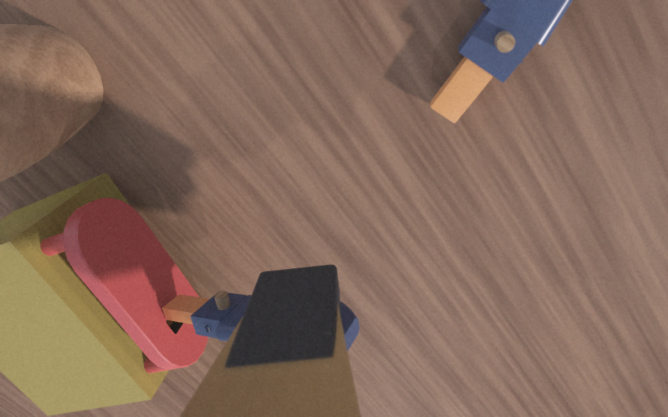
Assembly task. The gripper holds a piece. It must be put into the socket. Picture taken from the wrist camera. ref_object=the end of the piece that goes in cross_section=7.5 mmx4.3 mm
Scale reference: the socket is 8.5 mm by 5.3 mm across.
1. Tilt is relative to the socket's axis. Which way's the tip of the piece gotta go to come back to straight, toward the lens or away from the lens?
Toward
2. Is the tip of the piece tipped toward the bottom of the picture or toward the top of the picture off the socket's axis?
up
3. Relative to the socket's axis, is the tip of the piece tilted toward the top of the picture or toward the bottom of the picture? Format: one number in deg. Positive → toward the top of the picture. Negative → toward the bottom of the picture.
17
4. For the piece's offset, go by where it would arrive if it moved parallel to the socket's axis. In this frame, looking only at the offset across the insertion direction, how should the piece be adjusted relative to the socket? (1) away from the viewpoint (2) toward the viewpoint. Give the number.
1
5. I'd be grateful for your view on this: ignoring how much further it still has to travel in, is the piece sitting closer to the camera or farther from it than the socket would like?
closer
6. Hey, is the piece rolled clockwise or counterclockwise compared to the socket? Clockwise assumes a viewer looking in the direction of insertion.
clockwise
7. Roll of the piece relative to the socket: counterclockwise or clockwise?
clockwise
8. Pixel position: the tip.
(172, 306)
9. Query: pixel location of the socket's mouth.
(177, 318)
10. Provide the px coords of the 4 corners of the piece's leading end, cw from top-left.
(161, 307), (179, 294), (182, 305), (165, 319)
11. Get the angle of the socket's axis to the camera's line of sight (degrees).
47°
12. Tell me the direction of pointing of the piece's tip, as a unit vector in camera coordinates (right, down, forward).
[-0.89, -0.02, 0.45]
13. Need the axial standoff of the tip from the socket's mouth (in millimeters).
1.3 mm
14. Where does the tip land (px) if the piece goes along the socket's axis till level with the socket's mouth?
(169, 307)
